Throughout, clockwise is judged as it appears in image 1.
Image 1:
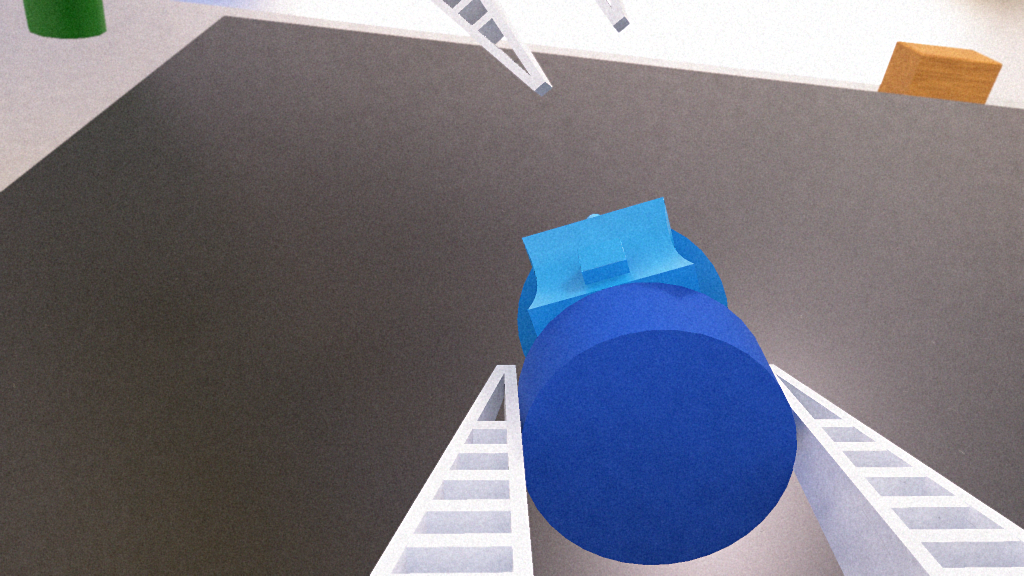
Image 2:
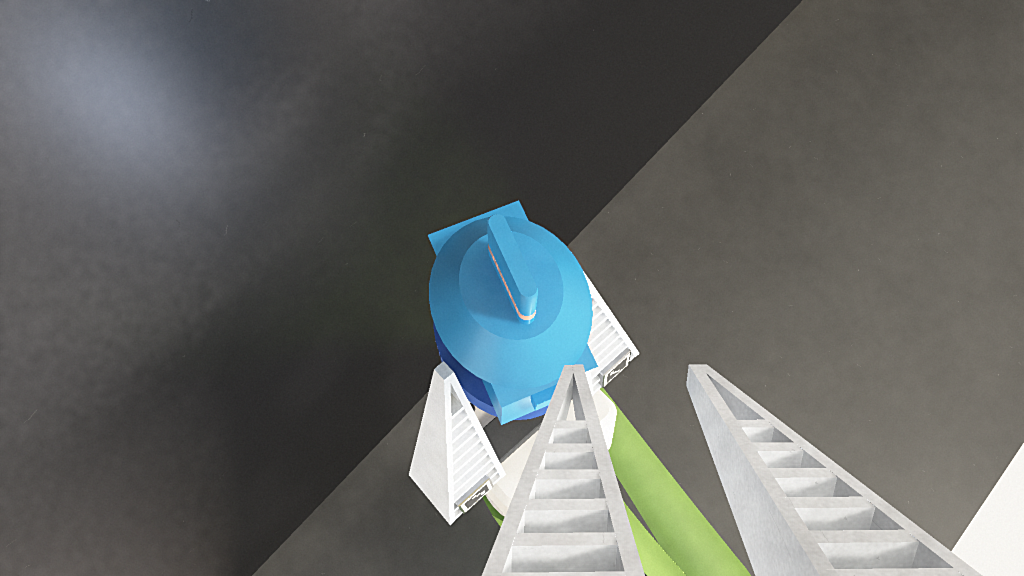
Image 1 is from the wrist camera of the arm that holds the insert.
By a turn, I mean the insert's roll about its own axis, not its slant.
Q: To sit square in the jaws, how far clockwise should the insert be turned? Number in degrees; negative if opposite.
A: 18.5
